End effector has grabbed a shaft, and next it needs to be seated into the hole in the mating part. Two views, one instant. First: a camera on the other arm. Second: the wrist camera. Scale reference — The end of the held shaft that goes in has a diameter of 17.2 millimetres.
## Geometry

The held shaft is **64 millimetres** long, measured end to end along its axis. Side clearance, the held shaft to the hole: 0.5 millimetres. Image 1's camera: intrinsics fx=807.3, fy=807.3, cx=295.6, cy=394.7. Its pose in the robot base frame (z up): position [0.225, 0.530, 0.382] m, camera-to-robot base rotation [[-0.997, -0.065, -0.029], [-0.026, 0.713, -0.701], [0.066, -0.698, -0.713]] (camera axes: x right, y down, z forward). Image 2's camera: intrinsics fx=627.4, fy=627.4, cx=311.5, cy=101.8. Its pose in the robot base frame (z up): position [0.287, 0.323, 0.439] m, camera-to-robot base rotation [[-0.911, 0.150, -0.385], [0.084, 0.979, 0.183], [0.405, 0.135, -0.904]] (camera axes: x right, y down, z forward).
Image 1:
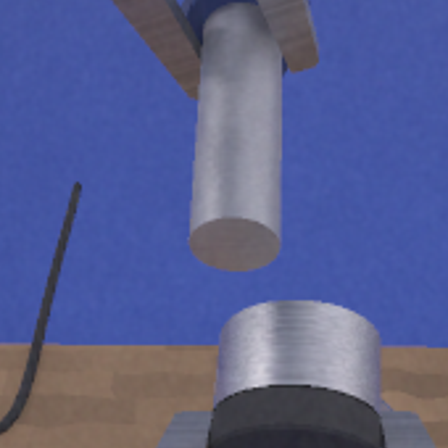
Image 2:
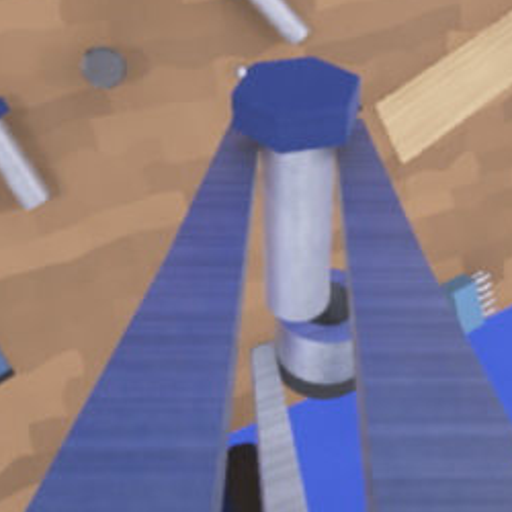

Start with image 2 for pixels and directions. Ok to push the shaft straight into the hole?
No. Swing the shaft's back end 2° away from the viewer, pivoting on its tip. Shift the shaft 8.2 mm to the right and 13.8 mm away from the viewer. Then slide it straight in.
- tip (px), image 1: [234, 245]
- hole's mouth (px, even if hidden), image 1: [300, 344]
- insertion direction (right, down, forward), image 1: [-0.05, 0.90, -0.44]
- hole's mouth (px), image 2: [325, 302]
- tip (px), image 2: [297, 296]
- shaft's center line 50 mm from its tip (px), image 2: [297, 138]
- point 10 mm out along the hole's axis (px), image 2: [327, 277]
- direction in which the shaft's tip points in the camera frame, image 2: [-0.01, 0.87, 0.49]
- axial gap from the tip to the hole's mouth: 15.3 mm
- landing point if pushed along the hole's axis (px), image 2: [295, 337]
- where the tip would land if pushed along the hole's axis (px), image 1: [228, 315]
